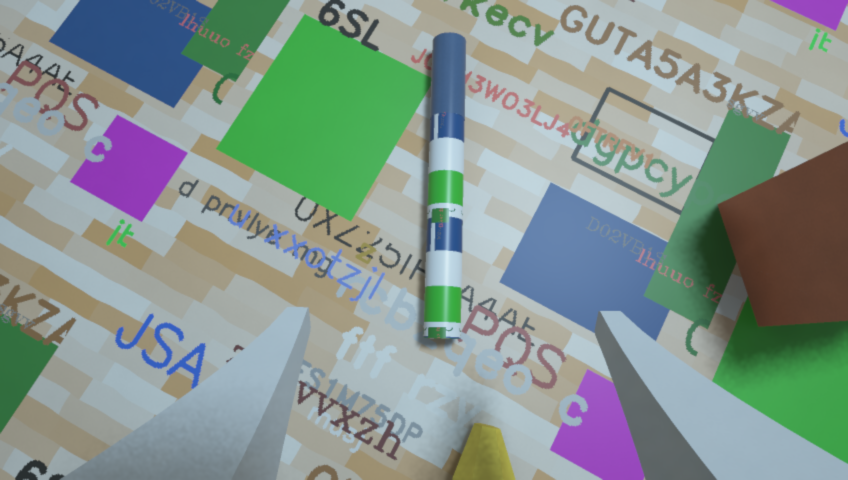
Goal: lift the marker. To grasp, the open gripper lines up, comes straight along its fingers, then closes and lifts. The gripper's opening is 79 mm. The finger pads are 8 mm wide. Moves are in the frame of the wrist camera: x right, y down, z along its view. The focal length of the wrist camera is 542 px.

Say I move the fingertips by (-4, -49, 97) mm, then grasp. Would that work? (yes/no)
yes
